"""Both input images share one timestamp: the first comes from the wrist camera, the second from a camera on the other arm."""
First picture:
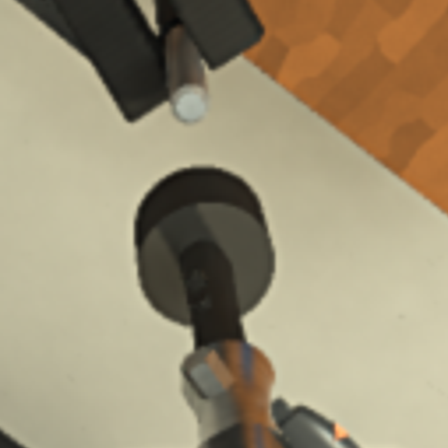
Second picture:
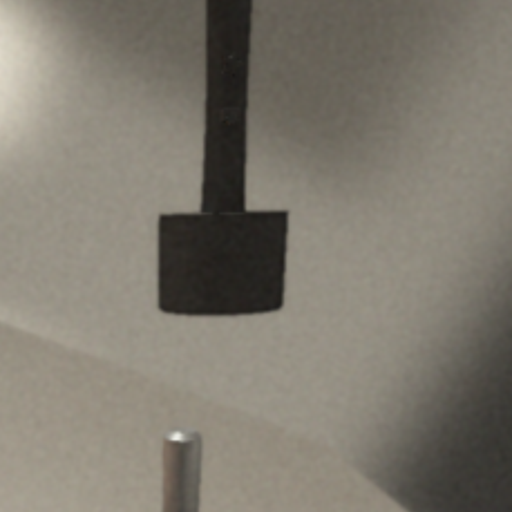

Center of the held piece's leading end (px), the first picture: (198, 227)
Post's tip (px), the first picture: (190, 106)
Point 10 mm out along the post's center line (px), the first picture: (194, 134)
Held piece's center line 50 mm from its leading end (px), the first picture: (238, 437)
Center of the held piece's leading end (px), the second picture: (220, 309)
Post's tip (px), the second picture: (183, 429)
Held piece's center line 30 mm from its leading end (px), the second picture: (228, 41)
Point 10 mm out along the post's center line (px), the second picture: (186, 349)
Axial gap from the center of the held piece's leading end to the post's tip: 13.6 mm
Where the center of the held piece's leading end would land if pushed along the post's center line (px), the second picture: (214, 412)
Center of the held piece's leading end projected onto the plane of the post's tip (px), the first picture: (193, 185)
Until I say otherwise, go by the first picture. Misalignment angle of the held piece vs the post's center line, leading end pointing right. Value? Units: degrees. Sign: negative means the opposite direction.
-1.4
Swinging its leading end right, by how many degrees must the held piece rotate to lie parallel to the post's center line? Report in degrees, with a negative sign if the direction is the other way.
1.4
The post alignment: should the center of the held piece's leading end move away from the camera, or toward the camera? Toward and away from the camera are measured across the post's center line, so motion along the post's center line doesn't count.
Toward
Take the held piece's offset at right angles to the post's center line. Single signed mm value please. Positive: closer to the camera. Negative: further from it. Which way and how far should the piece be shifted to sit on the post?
10.5
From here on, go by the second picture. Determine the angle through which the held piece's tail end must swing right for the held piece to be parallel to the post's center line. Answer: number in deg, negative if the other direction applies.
1.3
